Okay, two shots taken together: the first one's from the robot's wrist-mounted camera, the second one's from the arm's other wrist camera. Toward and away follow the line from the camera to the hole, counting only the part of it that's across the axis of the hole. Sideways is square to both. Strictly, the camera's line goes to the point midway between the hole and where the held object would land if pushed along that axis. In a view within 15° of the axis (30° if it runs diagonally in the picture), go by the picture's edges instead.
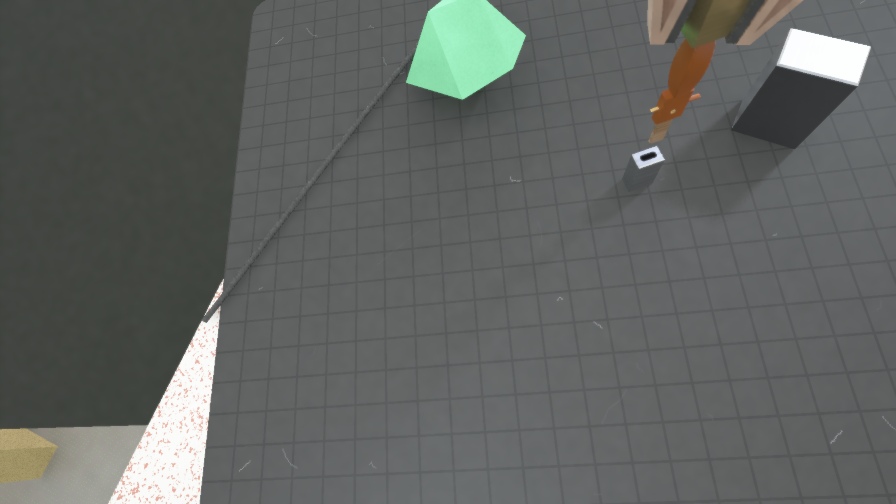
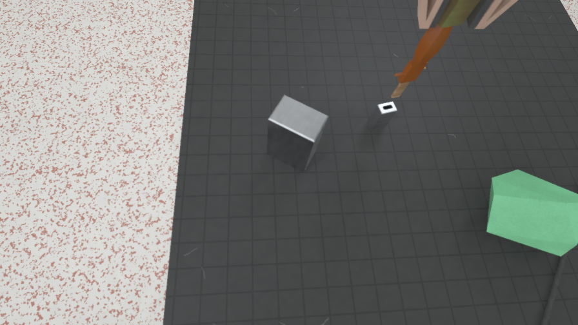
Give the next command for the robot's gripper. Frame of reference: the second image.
It's lined up and straight, so guide it straight in.

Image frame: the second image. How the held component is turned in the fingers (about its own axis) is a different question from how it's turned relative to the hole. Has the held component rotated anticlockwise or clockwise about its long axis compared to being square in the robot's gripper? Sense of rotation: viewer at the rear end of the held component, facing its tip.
anticlockwise
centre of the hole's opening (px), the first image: (648, 156)
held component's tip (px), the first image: (655, 139)
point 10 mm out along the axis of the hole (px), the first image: (655, 141)
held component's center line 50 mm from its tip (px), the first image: (705, 29)
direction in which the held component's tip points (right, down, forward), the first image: [0.17, 0.32, 0.93]
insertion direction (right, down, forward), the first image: [0.16, 0.33, 0.93]
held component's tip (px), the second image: (395, 96)
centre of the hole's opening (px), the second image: (387, 107)
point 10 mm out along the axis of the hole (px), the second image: (394, 96)
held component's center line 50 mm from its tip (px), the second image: (447, 18)
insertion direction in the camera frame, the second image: [-0.08, 0.40, 0.91]
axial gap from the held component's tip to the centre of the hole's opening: 10.8 mm
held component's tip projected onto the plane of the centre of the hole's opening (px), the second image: (387, 107)
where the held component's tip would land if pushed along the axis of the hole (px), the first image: (648, 155)
